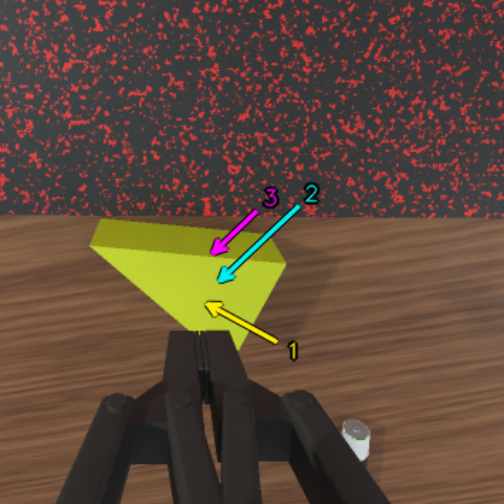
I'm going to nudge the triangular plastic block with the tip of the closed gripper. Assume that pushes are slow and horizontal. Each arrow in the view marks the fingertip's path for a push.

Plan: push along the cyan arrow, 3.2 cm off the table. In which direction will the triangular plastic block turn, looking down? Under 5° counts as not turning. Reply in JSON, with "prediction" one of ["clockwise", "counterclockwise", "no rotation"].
{"prediction": "clockwise"}
